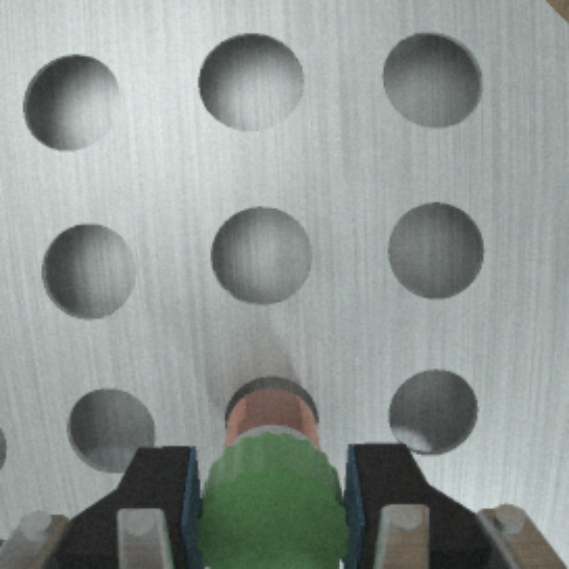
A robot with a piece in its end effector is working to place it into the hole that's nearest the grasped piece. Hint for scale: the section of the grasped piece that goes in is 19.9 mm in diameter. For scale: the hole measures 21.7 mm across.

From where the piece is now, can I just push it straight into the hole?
Yes. It's lined up and straight, so slide it straight in.

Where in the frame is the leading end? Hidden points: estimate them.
(271, 428)

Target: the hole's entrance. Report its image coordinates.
(271, 421)

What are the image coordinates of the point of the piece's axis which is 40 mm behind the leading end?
(272, 514)

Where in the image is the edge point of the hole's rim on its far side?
(272, 464)

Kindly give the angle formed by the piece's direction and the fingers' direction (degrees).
15 degrees

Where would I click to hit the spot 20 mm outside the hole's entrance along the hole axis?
(272, 456)

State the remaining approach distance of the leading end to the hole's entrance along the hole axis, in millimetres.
4.6 mm

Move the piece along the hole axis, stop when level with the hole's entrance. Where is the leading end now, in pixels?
(271, 421)

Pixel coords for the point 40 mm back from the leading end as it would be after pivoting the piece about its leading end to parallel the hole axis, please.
(273, 514)
